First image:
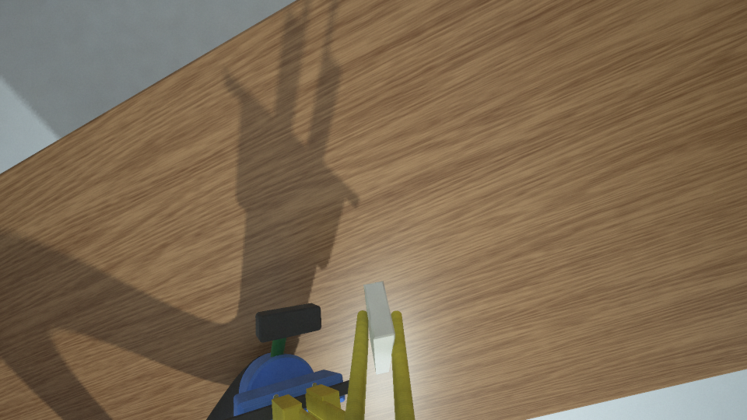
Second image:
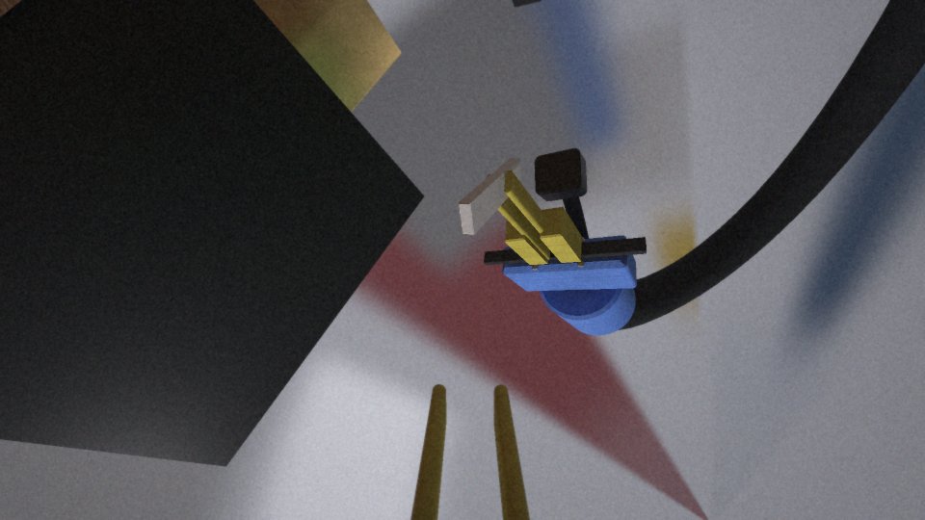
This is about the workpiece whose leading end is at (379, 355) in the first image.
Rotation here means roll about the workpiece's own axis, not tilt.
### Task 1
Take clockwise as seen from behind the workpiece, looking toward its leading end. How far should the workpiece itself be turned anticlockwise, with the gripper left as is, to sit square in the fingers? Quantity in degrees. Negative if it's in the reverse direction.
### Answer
-12
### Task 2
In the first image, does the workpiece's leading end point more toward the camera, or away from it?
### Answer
away
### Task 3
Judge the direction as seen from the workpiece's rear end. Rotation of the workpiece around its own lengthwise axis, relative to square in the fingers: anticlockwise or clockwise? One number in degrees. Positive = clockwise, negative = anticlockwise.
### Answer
-12
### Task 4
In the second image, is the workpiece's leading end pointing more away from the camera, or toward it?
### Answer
toward
